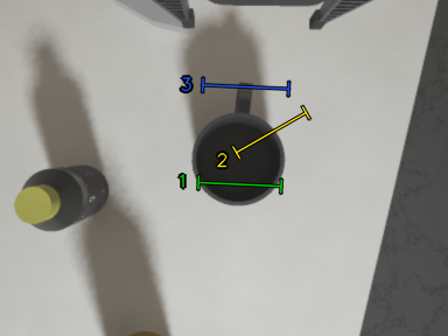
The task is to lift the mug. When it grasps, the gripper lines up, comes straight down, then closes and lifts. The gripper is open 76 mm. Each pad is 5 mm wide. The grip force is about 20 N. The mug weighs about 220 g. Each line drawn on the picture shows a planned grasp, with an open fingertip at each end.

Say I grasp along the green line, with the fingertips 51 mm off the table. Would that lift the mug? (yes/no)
no
